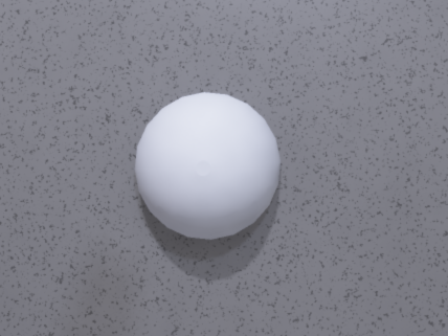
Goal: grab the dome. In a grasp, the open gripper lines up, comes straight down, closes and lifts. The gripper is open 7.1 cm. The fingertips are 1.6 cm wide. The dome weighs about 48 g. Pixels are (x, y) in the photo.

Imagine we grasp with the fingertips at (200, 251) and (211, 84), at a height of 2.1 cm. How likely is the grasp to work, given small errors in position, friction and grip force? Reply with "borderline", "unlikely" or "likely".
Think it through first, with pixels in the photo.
Way in: clear.
The fingers overlap it by 1.2 cm from their tips.
They meet a corner or a slope.
That's too steep for friction to hold.
Answer: unlikely
